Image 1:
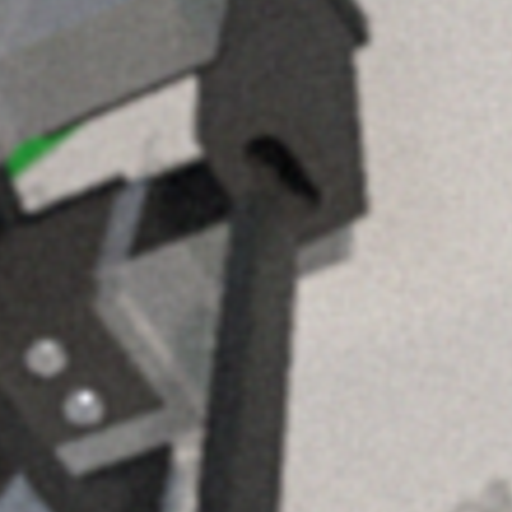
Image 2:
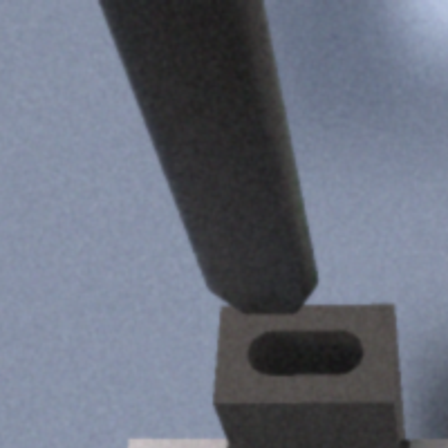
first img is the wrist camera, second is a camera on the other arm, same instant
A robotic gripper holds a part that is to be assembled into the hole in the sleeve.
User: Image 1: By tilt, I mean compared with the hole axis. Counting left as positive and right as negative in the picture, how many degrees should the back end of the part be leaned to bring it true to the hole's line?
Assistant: -4°
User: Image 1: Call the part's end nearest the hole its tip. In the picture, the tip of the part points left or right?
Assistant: right
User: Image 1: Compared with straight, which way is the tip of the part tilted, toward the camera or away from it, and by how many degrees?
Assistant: Toward the camera, 2°
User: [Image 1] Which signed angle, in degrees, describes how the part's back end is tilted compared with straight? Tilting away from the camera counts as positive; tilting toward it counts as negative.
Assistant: +2°
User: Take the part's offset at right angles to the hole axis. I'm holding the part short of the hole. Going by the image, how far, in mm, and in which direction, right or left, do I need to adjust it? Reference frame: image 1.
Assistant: 1 mm, right
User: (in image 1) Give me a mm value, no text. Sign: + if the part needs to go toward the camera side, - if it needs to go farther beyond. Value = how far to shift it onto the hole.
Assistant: -2
